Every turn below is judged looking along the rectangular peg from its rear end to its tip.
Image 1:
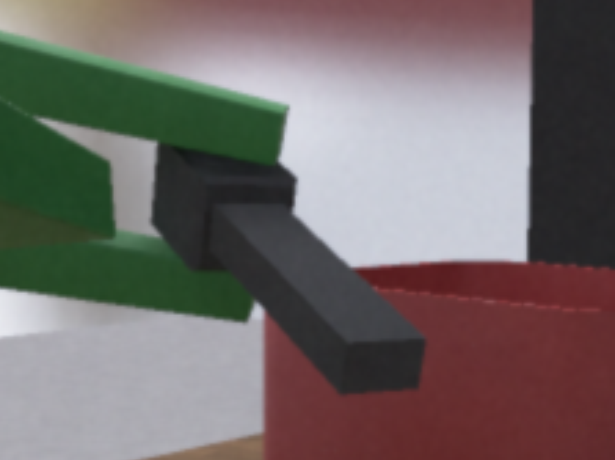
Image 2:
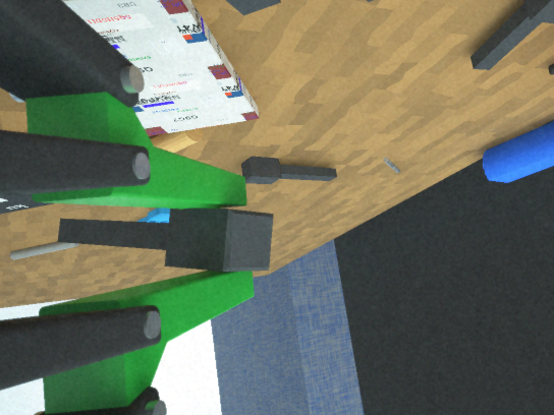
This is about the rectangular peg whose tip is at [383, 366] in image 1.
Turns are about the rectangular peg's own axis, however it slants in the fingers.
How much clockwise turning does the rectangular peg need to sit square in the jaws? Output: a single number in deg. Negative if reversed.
-6
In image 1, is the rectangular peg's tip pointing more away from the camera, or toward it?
Toward
